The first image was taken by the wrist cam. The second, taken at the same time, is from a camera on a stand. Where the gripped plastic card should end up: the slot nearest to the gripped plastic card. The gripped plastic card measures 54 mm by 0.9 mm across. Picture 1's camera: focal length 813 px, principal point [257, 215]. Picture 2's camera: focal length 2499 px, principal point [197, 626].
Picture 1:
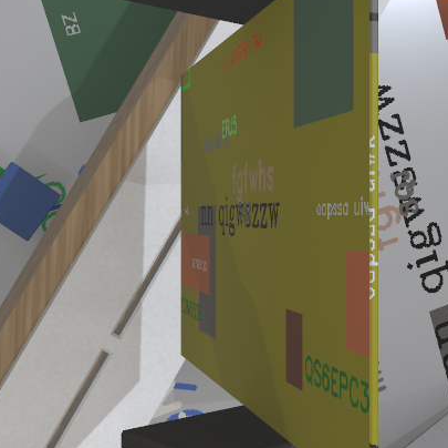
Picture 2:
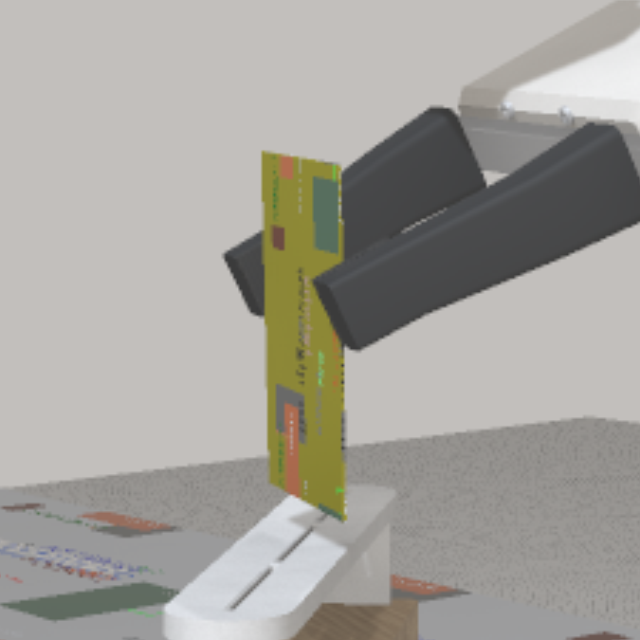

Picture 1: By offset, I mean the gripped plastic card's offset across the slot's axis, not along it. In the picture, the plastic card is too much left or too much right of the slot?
Too much left
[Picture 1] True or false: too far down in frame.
False
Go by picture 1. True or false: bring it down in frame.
True
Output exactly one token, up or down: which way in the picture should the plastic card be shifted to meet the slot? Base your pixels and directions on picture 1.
down
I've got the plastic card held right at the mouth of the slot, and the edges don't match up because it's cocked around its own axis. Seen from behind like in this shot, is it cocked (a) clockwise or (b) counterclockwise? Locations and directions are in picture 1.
b
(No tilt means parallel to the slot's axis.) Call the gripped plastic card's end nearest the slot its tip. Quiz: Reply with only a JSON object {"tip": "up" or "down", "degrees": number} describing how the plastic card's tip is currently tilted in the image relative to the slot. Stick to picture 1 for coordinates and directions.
{"tip": "down", "degrees": 2.3}
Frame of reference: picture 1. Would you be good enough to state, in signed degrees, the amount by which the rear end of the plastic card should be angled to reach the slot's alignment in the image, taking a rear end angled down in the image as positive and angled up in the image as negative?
+2.3°
